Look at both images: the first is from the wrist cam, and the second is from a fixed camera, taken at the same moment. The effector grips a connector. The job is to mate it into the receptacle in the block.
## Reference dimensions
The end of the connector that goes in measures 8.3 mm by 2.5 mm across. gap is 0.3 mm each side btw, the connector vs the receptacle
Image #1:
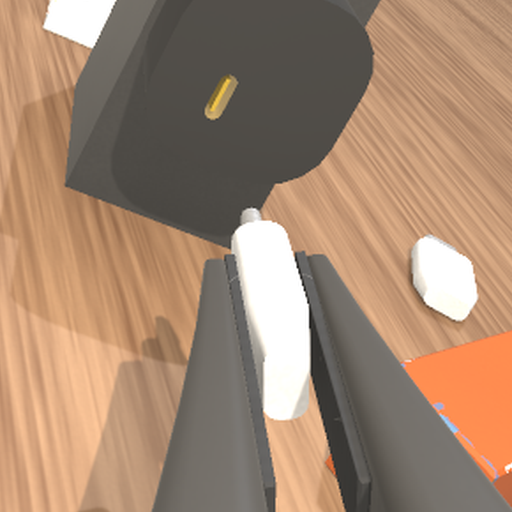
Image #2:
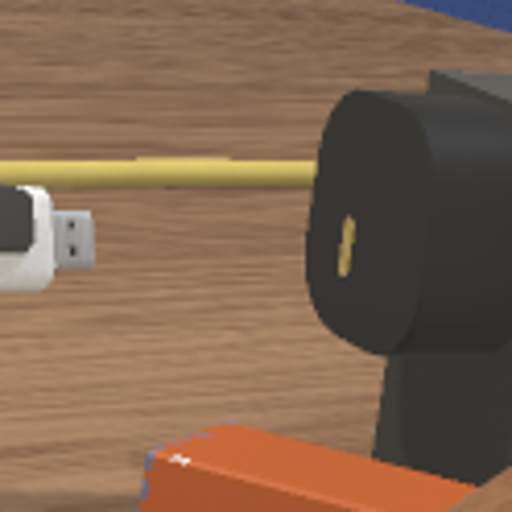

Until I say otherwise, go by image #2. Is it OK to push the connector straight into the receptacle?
Not yet. Roll the connector 26° clockwise, as seen from its back end. Then slide it straight in.
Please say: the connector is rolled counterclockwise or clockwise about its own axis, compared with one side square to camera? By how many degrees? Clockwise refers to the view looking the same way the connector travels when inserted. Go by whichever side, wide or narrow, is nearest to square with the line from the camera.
Unclear from this view: probably between 12° clockwise and 20° counterclockwise. I'd look again from closer, or from another side.
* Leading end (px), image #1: (250, 233)
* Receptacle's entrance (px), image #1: (220, 97)
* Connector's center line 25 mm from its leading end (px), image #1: (283, 371)
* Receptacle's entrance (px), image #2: (346, 246)
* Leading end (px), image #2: (90, 240)
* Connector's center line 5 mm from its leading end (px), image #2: (56, 239)
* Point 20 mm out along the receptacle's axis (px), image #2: (221, 243)
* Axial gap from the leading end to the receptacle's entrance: 40 mm
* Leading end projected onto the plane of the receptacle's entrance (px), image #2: (346, 246)
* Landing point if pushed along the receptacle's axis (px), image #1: (221, 97)
